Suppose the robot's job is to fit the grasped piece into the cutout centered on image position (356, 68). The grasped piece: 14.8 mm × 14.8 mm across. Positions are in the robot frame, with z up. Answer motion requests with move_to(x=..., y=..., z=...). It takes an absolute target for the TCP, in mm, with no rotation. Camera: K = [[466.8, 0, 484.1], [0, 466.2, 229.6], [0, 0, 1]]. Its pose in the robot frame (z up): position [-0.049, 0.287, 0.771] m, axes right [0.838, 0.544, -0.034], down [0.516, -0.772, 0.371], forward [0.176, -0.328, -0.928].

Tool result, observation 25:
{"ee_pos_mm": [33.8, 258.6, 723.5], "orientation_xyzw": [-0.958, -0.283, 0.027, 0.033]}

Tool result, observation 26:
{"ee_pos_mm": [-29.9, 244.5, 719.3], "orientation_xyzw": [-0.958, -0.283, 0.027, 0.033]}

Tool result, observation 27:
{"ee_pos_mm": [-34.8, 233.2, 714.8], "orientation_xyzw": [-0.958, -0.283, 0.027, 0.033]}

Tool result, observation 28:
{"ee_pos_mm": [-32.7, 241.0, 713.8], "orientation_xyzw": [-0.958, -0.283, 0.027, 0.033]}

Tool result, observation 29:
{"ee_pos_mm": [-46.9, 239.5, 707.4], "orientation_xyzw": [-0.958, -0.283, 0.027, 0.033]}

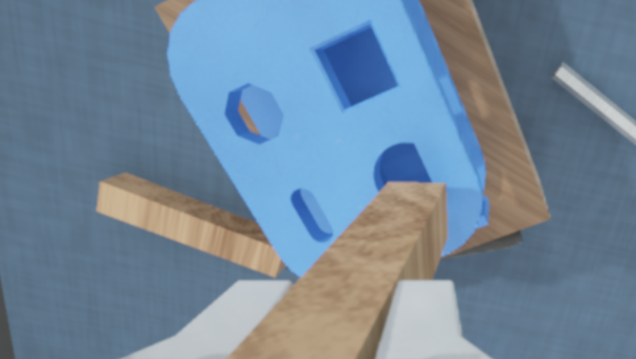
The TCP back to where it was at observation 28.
move_to(x=-32.7, y=241.0, z=713.8)
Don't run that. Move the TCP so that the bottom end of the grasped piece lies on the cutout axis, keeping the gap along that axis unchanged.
move_to(x=-78.2, y=260.3, z=707.4)
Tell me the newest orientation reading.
[-0.958, -0.283, 0.027, 0.033]
